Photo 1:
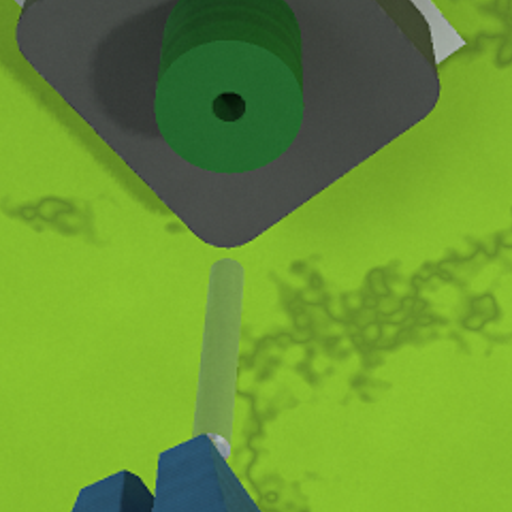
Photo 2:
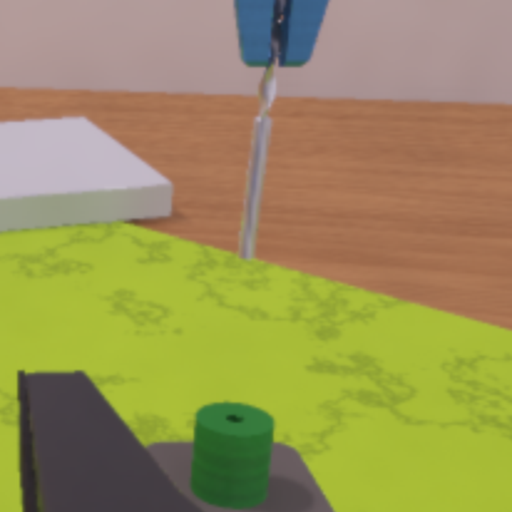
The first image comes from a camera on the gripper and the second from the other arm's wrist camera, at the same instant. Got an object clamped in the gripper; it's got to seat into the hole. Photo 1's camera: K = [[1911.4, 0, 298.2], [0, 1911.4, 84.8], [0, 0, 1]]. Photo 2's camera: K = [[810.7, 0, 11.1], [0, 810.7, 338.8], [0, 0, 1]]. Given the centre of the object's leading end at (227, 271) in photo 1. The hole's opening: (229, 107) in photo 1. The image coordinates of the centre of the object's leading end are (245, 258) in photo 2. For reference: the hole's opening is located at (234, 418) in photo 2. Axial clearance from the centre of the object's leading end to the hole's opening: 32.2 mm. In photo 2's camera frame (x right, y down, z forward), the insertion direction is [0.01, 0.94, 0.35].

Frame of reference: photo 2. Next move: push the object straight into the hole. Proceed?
Not yet. Shift the object 0.7 mm right. Then guide it straight in.
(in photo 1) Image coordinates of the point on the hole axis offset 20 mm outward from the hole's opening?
(224, 204)
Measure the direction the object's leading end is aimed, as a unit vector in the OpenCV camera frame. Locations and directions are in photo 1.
[0.02, -0.46, 0.89]
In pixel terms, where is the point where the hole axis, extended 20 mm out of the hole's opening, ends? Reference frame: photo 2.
(243, 321)
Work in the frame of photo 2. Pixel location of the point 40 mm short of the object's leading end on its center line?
(275, 23)
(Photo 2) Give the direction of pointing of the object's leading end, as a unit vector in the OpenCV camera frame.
[-0.02, 0.94, 0.35]
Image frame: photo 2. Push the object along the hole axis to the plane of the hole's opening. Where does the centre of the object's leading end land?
(231, 417)
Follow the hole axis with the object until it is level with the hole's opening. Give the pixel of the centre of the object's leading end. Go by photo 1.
(234, 104)
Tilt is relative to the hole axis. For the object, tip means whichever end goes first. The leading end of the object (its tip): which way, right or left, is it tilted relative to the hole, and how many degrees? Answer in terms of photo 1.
Right, 1.5°
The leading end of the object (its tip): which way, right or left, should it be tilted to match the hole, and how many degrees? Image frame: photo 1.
Left, 1.5°
